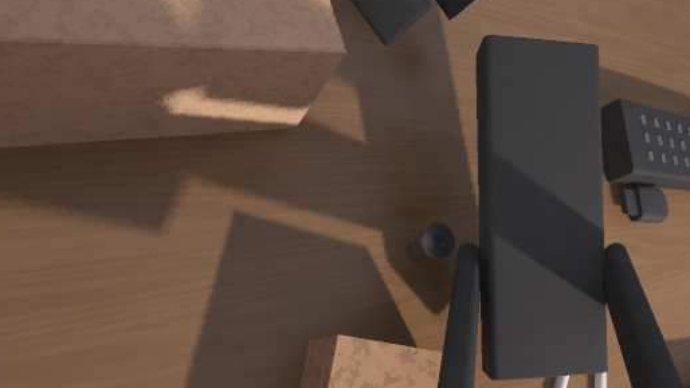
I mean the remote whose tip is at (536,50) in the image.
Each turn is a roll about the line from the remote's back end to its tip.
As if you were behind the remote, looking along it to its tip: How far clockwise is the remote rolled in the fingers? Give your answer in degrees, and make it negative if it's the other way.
13
